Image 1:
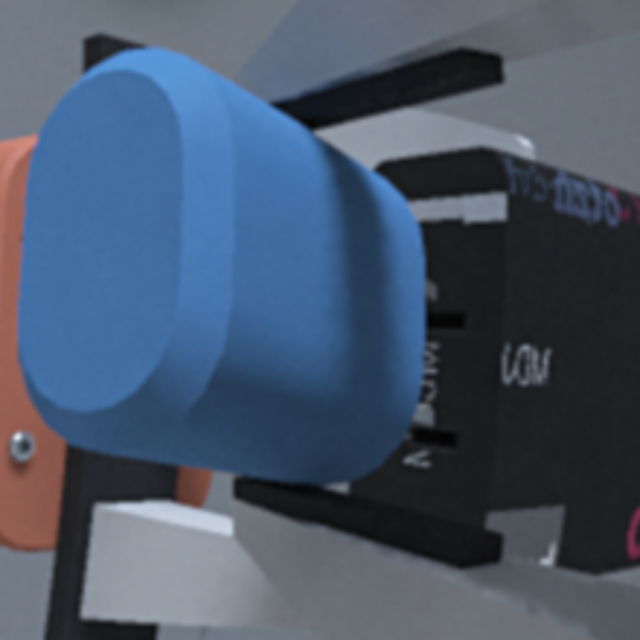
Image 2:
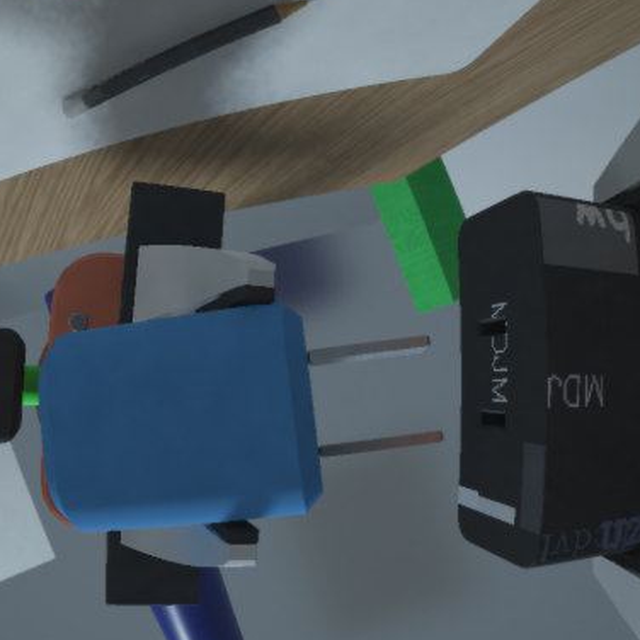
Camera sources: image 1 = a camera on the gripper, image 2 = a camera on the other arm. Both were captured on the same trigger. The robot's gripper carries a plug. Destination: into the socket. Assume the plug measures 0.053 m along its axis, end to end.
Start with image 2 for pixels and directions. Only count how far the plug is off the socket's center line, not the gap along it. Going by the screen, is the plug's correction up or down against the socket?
The correction is up on the screen.
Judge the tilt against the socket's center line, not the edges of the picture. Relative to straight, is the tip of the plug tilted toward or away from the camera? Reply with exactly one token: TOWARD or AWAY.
TOWARD
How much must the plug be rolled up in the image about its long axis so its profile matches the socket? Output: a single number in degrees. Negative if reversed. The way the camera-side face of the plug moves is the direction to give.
-6
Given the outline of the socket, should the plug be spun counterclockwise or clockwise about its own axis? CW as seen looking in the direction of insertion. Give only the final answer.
Clockwise
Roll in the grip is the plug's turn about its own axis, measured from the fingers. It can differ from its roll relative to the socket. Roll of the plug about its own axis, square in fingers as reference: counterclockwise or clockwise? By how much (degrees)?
4° counterclockwise
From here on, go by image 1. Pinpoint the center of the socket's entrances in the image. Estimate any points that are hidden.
(437, 379)
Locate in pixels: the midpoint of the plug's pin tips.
(410, 357)
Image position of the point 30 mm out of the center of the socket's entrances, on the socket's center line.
(248, 368)
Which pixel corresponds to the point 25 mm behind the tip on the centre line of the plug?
(298, 311)
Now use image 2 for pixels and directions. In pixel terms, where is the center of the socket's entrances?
(491, 373)
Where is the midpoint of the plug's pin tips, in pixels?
(433, 389)
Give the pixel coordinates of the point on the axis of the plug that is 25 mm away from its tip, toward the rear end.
(251, 412)
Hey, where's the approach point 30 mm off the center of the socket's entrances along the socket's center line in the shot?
(279, 373)
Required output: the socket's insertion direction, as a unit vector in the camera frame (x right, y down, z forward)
[0.99, 0.00, 0.15]
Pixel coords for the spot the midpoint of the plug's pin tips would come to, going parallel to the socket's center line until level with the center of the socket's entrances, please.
(483, 389)
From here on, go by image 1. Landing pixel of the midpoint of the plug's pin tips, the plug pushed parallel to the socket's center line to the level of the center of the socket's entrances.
(454, 360)
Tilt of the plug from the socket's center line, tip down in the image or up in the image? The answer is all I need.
Down
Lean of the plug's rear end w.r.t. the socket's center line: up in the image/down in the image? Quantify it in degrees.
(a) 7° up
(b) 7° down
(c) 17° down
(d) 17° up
a
